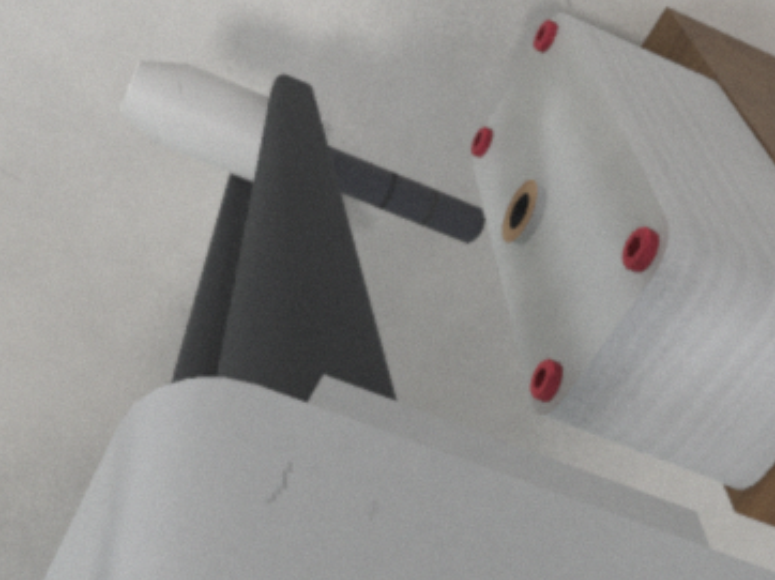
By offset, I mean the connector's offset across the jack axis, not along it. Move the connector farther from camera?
Yes
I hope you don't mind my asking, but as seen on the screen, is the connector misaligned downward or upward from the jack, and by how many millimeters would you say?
Downward, 5.2 mm
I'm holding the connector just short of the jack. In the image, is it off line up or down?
down
